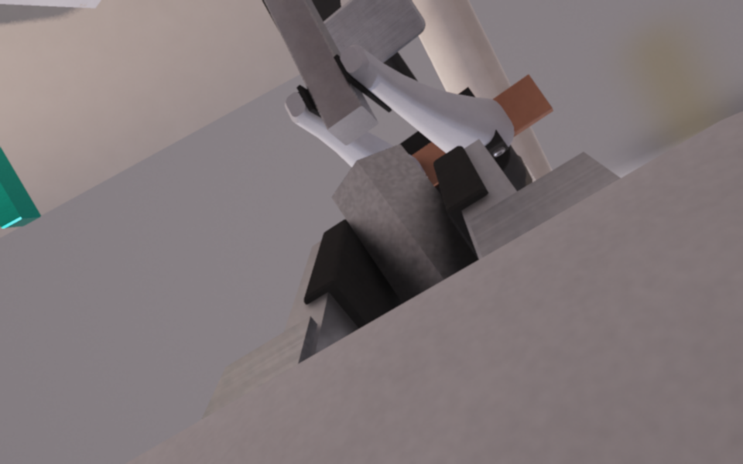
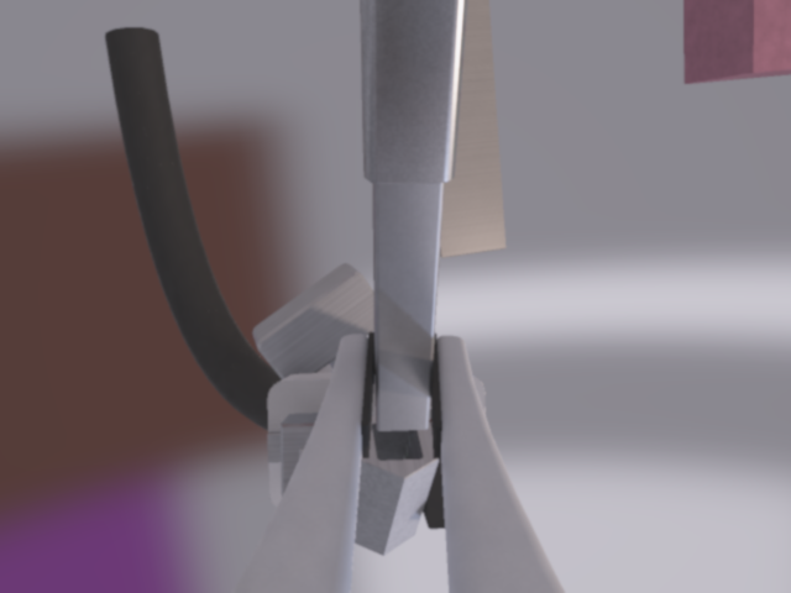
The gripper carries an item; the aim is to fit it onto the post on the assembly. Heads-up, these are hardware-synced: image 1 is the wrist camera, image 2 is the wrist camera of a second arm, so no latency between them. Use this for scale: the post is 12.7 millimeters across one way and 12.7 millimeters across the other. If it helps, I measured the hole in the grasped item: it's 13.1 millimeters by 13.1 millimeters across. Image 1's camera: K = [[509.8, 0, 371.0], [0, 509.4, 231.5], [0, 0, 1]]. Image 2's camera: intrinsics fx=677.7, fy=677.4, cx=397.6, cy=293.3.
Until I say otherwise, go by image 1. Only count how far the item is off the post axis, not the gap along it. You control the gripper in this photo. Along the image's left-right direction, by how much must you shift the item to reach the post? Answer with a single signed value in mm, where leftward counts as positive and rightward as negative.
-2.0 mm
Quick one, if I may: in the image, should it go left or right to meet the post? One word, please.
right
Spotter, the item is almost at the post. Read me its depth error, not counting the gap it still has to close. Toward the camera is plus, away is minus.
+9.8 mm
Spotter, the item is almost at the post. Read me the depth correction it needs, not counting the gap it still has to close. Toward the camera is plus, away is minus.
-9.8 mm
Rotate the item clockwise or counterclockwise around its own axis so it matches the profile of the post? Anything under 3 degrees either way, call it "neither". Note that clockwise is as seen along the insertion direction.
counterclockwise
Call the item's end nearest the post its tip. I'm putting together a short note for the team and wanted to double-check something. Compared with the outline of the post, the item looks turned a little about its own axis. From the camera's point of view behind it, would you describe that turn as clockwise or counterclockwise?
Clockwise
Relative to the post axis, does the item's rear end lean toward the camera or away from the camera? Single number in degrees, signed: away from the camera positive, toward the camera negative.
-2
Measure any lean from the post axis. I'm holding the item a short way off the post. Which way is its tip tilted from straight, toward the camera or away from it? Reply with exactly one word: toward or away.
away
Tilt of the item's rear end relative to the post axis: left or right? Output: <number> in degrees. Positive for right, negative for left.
+8
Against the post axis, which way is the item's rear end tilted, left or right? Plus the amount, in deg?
8 degrees right
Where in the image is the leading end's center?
[373, 179]
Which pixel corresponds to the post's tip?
[353, 126]
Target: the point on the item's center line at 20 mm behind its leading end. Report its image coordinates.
[414, 236]
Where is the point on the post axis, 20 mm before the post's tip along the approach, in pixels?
[380, 178]
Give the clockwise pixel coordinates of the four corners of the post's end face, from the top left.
[326, 130], [361, 105], [379, 123], [346, 146]
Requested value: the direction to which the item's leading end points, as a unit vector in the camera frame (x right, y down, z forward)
[-0.51, -0.74, 0.43]
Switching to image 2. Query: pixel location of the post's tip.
[401, 410]
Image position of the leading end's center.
[397, 440]
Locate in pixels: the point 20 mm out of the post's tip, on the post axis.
[400, 460]
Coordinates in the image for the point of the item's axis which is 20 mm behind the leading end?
[386, 483]
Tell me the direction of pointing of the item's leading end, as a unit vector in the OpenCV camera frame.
[0.16, -0.77, -0.62]
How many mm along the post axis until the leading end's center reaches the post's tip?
24.5 mm
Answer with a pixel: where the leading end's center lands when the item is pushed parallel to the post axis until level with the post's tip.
[398, 380]
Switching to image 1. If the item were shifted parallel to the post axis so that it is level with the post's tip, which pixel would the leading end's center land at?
[338, 112]
